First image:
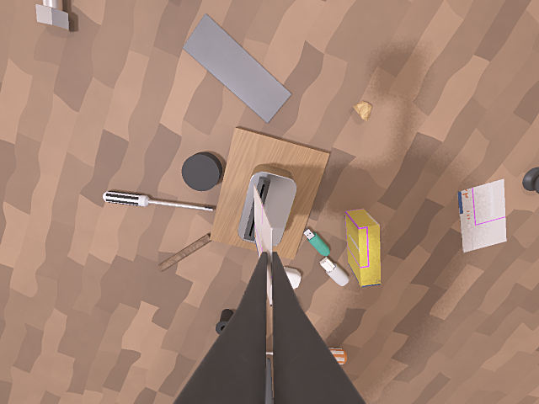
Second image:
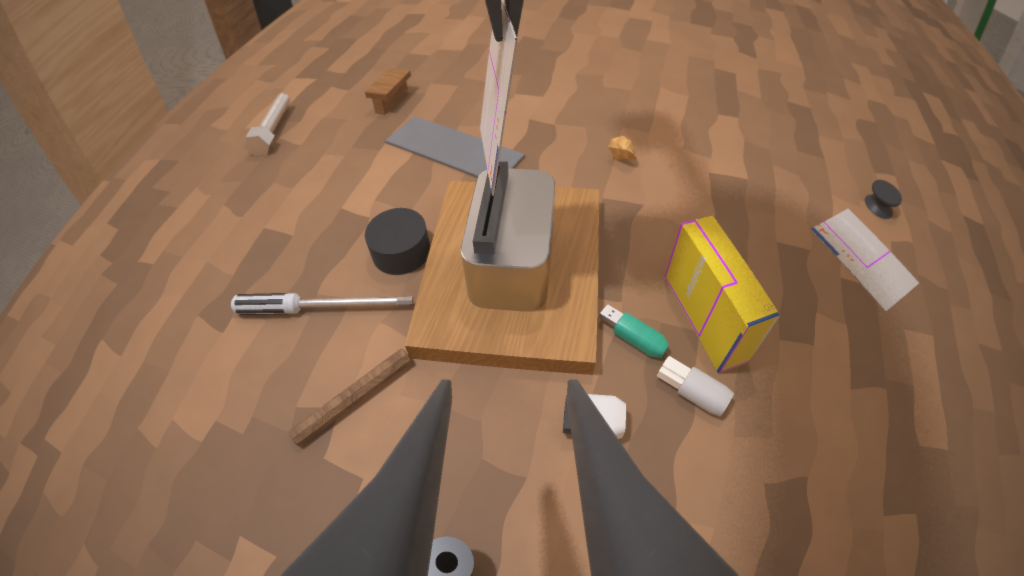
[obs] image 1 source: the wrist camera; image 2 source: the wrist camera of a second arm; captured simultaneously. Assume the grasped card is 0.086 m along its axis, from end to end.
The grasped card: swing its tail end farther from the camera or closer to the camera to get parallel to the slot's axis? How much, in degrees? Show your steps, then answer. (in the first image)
Tip at [254, 213]
50 mm back along its center line: [262, 240]
If it were straight, that would be at [251, 238]
The difference has a component of 1.2 px farther from the camera
At about 1.28 px/mm, that's 1.2 / 1.28 = 0.9 mm
Its tail end leans asin(0.9 / 50) = 1° that way, so its tip points closer to the camera
So: Closer, 1 degree
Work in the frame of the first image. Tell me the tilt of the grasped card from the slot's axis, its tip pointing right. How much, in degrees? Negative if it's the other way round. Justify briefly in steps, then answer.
Tip at [254, 213]
50 mm back along its center line: [262, 240]
If it were straight, that would be at [251, 238]
The difference has a component of 11.2 px right
At about 1.42 px/mm, that's 11.2 / 1.42 = 7.9 mm
Its tail end leans asin(7.9 / 50) = 9° that way, so its tip points left
So: -9
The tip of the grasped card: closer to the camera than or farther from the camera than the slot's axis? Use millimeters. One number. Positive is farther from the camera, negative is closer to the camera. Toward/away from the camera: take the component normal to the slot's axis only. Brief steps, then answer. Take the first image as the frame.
The first image: tip at [254, 213], slot at [256, 211]
The second image: tip at [486, 159], slot at [491, 198]
Let g be the gap along the axis, d the offset away from the first image's camera, and s the offset to the right in the first image
s ≈ -1.4 mm
In the first image it looks 2.0 mm out along the axis: 0.35 g + 0.94 d + 0.01 s = 2.0
In the second image it looks 20.7 mm out along the axis: 0.72 g - 0.69 d - 0.03 s = 20.7
Solving: g = 22.7 mm, d = -6.3 mm
So: -6.3
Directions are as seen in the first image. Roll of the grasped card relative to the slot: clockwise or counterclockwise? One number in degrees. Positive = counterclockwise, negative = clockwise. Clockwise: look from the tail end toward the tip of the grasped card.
+15
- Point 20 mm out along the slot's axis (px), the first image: [255, 218]
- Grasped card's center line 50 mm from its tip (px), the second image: [497, 80]
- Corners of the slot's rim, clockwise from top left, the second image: [496, 166], [499, 166], [486, 235], [482, 234]
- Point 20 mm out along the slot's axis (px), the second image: [489, 171]
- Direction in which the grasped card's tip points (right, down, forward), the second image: [-0.13, 0.58, 0.80]
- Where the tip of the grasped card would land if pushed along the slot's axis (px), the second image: [489, 190]
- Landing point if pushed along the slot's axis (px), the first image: [255, 205]
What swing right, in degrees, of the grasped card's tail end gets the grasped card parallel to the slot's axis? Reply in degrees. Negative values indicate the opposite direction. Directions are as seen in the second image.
-9
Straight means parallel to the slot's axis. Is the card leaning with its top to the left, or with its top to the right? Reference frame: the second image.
Top to the right
